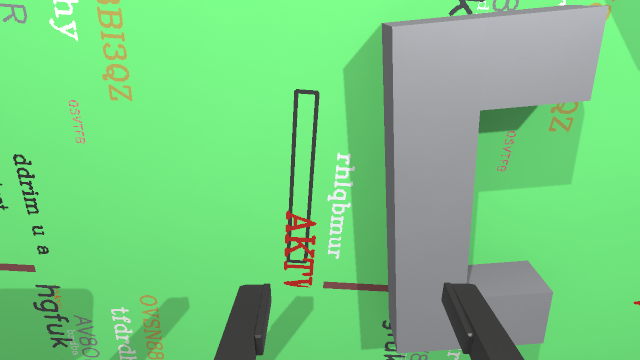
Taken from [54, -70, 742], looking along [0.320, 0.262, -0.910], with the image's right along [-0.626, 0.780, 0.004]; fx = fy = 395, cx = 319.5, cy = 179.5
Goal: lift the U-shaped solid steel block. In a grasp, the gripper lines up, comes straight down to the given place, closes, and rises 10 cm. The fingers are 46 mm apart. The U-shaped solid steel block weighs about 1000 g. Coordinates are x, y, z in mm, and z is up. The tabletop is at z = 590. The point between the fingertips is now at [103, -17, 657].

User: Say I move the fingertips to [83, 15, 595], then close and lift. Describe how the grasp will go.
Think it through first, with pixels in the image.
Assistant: Open fingertips: [378, 200] and [488, 199]
Their height above the table: 5 mm
Way in: clear.
The fingers overlap it by 17 mm from their tips.
Width at the pads: 29 mm
Once gripped, the pads press on it about 5° from head-on.
Weight: about 1000 g
Center of mass: [454, 202], 12 mm horizontally from the middle of where it's gripped
The pads can hold that.
Answer: It's held firmly, and lifts cleanly.

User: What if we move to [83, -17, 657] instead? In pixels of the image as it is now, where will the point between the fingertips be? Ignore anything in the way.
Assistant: [409, 241]

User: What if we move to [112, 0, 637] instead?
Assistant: [371, 291]

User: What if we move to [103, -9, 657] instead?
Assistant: [378, 305]

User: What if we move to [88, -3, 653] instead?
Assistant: [429, 269]

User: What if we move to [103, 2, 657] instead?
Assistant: [407, 324]

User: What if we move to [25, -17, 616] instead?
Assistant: [515, 37]
